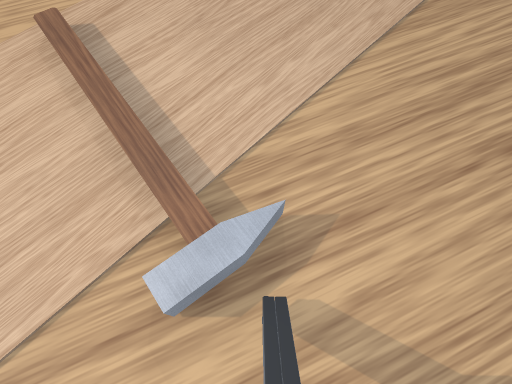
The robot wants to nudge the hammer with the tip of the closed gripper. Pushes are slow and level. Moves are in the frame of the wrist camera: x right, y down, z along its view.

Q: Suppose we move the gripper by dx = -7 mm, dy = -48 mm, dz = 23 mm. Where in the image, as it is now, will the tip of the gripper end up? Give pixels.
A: (259, 216)

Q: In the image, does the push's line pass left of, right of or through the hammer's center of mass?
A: Right of it

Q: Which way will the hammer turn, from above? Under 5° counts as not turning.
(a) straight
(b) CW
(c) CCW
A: c
